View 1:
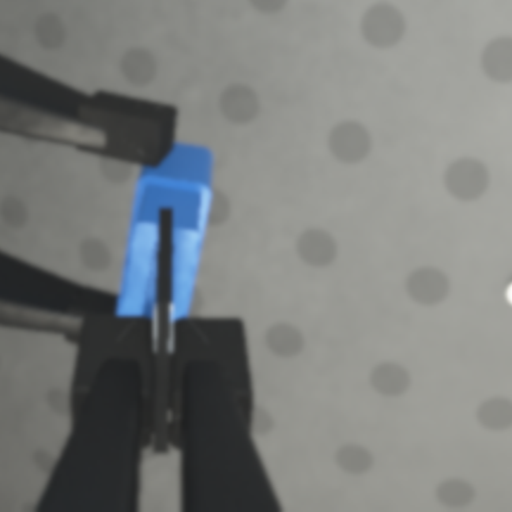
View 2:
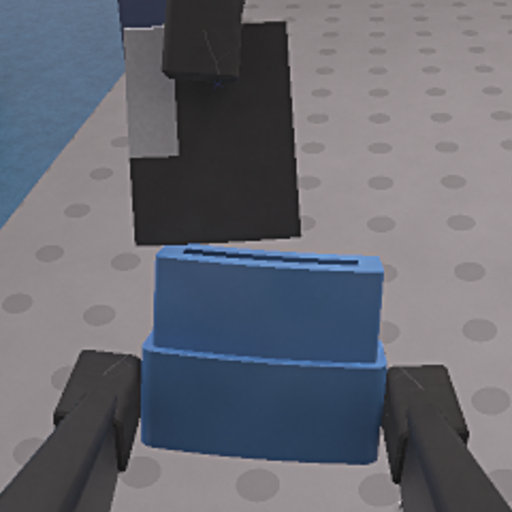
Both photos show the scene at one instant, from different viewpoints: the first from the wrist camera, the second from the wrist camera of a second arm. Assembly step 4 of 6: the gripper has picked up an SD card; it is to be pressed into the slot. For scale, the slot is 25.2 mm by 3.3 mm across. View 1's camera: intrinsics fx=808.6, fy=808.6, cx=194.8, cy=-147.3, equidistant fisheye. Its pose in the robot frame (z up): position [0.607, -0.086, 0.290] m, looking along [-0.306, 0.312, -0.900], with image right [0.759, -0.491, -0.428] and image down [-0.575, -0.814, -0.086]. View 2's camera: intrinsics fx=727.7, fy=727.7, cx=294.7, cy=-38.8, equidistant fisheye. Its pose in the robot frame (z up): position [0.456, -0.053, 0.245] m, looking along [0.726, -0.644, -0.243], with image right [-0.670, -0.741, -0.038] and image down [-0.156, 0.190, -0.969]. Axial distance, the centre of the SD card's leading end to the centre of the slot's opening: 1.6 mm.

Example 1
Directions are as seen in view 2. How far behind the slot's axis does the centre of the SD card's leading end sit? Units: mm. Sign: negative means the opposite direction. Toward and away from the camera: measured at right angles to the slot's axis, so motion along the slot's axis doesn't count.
1
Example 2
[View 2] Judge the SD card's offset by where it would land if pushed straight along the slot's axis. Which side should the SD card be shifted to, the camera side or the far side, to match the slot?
The camera side, 1 mm.
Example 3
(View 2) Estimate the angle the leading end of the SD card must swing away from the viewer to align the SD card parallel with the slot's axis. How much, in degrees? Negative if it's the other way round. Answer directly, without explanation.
4
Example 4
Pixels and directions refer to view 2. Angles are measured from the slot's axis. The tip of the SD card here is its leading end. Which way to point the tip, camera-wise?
Away from the camera.
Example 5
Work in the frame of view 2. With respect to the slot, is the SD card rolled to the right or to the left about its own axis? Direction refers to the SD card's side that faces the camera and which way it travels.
Right
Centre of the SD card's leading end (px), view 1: x=164, y=274
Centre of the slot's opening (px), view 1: x=153, y=305
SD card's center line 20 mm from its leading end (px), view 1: x=163, y=336
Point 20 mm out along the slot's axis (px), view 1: x=141, y=380
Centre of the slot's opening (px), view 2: x=270, y=258
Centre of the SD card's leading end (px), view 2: x=218, y=242
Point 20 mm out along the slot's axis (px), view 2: x=278, y=122
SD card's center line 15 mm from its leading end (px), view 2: x=211, y=140
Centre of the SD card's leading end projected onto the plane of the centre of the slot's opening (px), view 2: x=217, y=252
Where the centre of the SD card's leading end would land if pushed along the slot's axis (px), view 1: x=165, y=269
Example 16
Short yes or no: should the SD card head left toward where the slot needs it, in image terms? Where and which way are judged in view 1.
Yes
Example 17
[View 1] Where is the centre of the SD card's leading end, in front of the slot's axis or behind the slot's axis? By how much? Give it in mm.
8 mm in front
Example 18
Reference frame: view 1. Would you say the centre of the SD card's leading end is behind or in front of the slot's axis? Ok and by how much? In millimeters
8 mm in front
